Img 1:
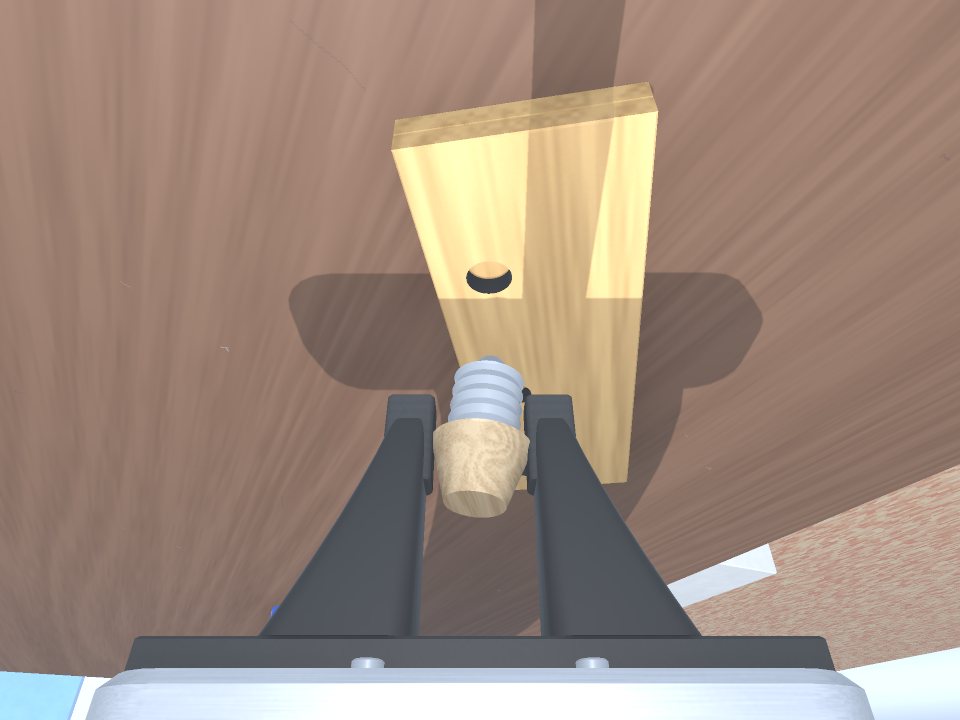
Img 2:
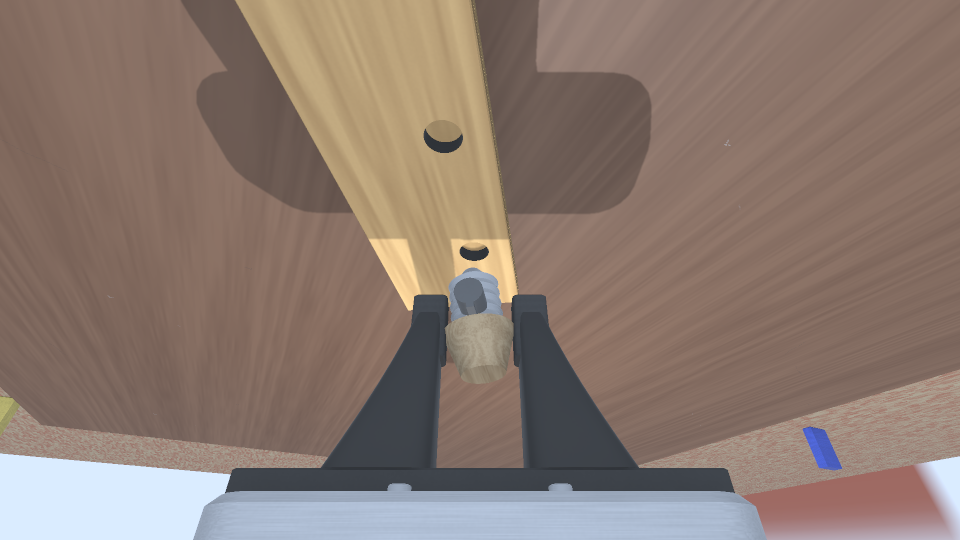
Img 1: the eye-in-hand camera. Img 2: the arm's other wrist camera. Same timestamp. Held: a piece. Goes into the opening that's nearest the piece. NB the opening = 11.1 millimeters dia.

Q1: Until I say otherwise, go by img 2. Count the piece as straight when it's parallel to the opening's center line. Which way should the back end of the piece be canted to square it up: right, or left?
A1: It should be canted left.

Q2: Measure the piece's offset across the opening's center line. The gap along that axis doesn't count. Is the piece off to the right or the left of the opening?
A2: It's off to the left.

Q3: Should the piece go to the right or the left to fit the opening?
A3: It should go to the right.

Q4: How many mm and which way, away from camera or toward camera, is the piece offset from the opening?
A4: 10.6 mm toward the camera.

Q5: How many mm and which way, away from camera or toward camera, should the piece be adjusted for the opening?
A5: 10.6 mm away from the camera.
